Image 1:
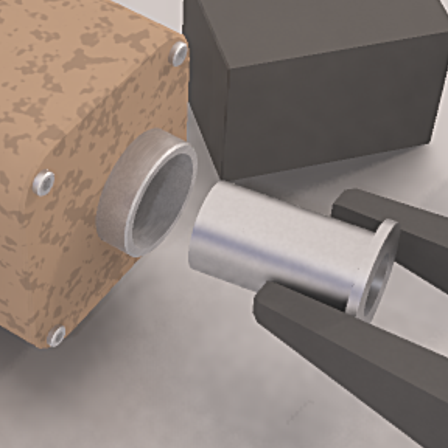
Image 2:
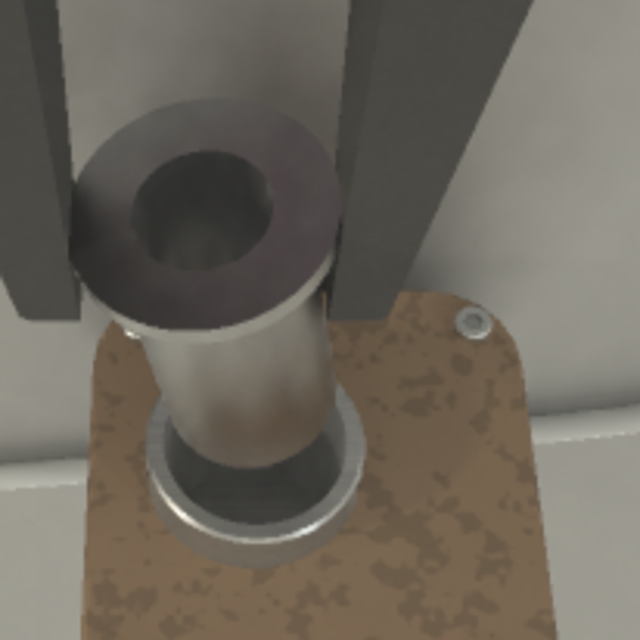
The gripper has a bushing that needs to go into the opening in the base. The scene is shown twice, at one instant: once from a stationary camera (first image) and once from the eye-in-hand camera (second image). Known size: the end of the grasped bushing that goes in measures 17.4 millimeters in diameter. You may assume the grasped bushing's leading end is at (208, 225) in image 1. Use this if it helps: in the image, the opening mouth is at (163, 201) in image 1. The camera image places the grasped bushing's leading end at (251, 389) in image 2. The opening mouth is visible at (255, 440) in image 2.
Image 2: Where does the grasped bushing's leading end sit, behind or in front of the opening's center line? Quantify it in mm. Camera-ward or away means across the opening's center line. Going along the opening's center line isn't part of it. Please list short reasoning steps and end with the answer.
Image 2: leading end at (251, 389), opening at (255, 440)
Image 1: leading end at (208, 225), opening at (163, 201)
Let g be the gap along the axis, d the offset away from image 2's camera, and s the offset to the right in image 2
s ≈ -0.7 mm
In image 2 it looks 5.1 mm out along the axis: 0.46 g + 0.89 d = 5.1
In image 1 it looks 9.4 mm out along the axis: 0.93 g + 0.29 d - 0.25 s = 9.4
Solving: g = 9.7 mm, d = 0.7 mm
Answer: 0.7 mm behind

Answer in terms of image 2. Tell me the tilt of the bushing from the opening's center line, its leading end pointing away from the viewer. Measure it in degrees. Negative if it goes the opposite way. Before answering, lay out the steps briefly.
Leading end at (251, 389)
30 mm back along its center line: (207, 229)
If it were straight, that would be at (260, 218)
The difference has a component of 12.0 px toward the viewer
At about 9.52 px/mm, that's 12.0 / 9.52 = 1.3 mm
Its rear end leans asin(1.3 / 30) = 2° that way, so its leading end points away from the viewer
Answer: 2

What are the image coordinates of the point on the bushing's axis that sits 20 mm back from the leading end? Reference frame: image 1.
(308, 260)

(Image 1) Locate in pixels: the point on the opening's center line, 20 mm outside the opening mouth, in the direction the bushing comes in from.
(253, 249)

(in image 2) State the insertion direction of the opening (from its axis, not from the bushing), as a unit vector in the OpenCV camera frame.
[0.00, 0.54, 0.84]

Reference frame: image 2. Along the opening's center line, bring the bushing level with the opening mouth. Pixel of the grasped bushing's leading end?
(248, 434)

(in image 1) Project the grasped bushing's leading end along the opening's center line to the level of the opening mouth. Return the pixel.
(165, 202)
